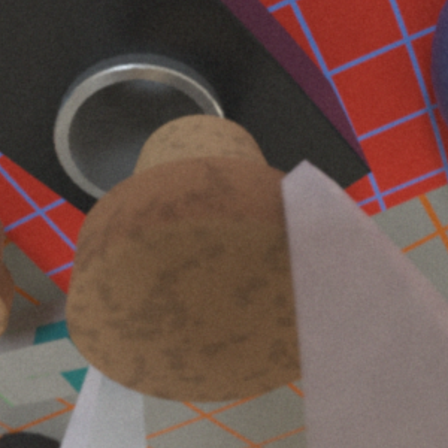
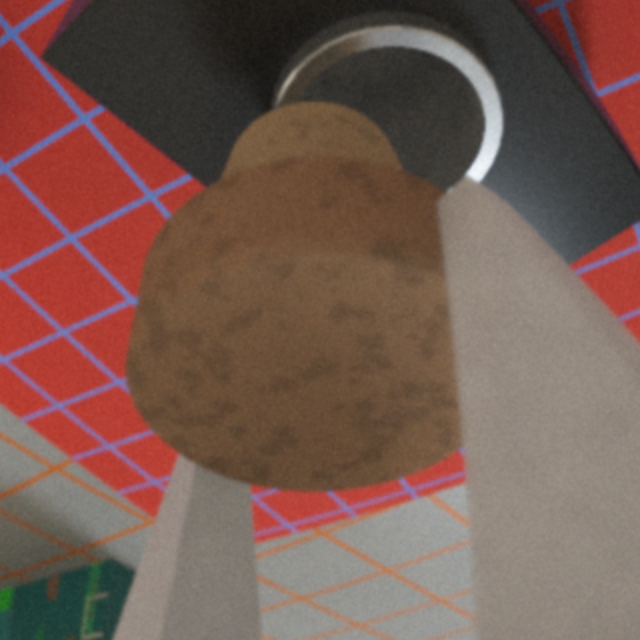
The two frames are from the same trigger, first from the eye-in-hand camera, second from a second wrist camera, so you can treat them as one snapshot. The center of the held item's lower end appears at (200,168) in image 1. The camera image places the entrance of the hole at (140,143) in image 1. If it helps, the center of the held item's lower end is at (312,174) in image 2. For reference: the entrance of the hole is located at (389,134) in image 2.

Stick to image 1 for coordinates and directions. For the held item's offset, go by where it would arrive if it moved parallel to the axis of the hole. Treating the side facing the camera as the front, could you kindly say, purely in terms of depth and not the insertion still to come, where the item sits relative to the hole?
In front of it

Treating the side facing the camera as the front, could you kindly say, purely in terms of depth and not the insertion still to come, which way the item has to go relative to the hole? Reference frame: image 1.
Toward the back

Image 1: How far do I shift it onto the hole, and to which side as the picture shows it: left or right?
12.3 mm to the left

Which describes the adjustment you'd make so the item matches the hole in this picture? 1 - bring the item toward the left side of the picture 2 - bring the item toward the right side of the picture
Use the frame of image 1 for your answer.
1

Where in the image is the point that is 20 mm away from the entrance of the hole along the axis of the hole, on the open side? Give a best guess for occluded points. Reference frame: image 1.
(136,203)

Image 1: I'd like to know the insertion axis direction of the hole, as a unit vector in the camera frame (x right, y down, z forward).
[0.01, -0.68, 0.73]

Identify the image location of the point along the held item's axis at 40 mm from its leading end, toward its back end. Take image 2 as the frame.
(322,390)

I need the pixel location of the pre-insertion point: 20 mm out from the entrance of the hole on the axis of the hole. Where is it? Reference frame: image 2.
(404,213)

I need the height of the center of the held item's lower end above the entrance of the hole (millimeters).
9.9 mm

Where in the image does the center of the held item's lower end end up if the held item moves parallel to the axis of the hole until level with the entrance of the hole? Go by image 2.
(310,137)

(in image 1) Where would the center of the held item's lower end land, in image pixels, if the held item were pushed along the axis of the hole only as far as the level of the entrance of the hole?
(198,140)
